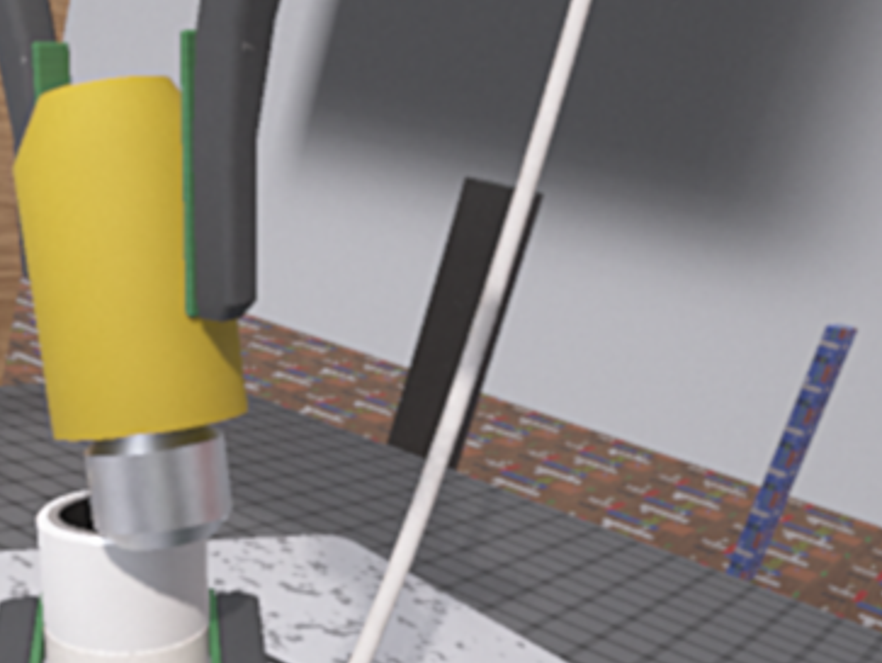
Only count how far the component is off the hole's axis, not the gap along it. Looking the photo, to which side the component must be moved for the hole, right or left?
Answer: Left
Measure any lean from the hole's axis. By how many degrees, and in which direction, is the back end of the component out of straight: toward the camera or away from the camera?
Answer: 9°, away from the camera
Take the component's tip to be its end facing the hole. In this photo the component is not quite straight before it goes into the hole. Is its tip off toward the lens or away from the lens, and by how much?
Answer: Toward the lens, 9°
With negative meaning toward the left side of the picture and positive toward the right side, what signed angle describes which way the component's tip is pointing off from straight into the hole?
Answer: +6°
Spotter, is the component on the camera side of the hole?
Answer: Yes
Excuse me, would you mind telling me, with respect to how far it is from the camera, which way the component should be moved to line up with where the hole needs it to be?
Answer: Farther from the camera
